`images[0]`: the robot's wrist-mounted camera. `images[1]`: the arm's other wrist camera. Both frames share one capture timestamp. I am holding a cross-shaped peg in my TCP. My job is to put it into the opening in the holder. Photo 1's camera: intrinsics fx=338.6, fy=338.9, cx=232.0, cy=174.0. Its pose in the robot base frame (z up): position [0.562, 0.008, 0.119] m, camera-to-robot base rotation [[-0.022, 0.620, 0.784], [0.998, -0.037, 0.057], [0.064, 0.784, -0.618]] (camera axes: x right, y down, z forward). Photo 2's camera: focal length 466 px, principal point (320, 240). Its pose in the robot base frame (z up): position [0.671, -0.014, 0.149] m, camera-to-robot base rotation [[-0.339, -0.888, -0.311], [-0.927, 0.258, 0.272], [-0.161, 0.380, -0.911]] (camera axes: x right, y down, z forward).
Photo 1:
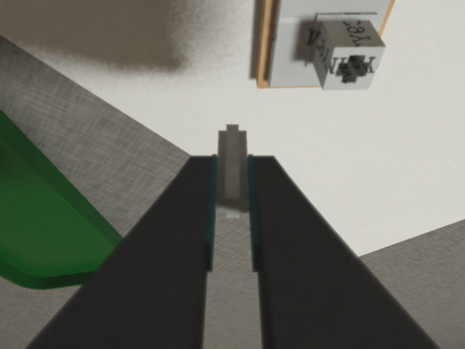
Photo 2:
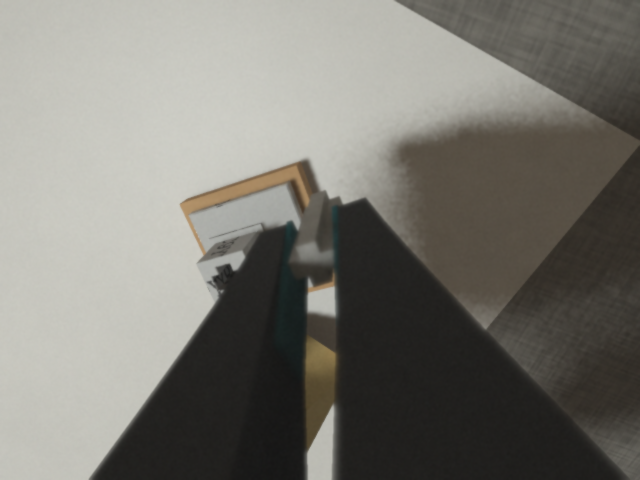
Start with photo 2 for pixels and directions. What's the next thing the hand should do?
Tilt the cross-shaped peg's tail end 5° left and 2° toward the top of the picture, pivoting on its leading end. Move the cross-shaped peg 31 mm left and 29 mm toward the bottom of the picture. Then guide it straight in.

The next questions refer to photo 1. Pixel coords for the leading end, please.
(232, 134)

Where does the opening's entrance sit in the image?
(352, 69)

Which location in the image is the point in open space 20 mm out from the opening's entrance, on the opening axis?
(372, 111)

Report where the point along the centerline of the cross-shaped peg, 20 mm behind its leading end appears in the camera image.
(232, 180)

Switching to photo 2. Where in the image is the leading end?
(325, 208)

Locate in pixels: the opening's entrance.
(229, 280)

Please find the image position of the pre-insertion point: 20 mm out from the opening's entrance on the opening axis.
(203, 314)

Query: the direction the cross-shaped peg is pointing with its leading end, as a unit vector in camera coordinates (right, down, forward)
[0.08, -0.42, 0.91]

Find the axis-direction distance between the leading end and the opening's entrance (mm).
12

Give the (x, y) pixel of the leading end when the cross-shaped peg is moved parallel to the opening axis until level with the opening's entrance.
(331, 195)

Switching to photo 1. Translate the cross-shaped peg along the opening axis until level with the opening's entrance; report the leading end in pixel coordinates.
(230, 111)

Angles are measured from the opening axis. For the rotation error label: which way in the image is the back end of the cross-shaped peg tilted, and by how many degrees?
Left, 2°

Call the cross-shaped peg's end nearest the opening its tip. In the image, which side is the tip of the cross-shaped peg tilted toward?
Right
